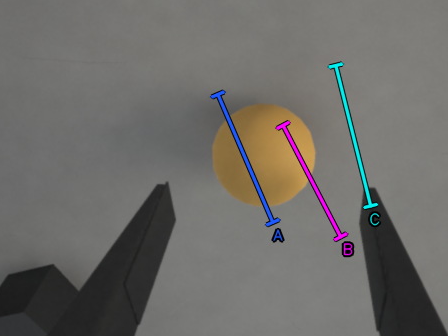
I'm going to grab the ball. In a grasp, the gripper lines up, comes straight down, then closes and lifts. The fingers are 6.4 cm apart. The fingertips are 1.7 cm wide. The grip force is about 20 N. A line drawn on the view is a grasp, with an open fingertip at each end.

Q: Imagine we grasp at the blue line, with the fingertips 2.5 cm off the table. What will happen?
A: It's held firmly, and lifts cleanly.
